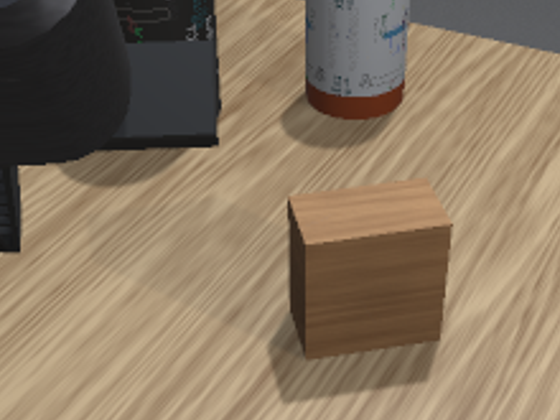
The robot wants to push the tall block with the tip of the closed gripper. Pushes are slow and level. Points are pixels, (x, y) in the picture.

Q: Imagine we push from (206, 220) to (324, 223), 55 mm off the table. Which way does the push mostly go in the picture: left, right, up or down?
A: right

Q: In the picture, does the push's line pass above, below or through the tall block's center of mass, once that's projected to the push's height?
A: Through it

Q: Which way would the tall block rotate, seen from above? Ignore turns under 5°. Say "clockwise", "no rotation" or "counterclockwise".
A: no rotation
